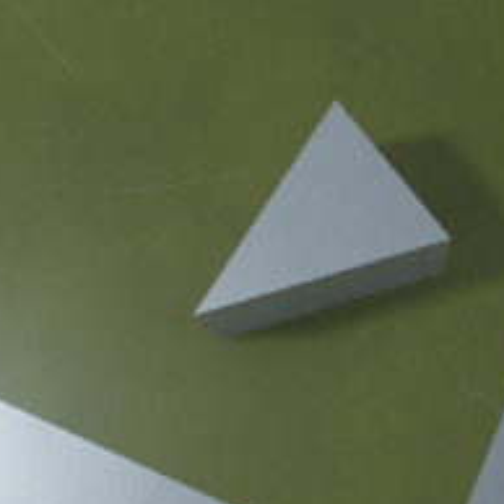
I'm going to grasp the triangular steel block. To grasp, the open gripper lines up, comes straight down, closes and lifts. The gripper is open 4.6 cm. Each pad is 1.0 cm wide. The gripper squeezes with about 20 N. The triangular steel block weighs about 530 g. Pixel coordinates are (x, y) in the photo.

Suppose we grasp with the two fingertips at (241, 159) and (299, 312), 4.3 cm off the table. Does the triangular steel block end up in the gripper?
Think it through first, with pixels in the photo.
Way in: clear.
Between the pads: nothing. They close 0.4 cm short of it.
Answer: No.
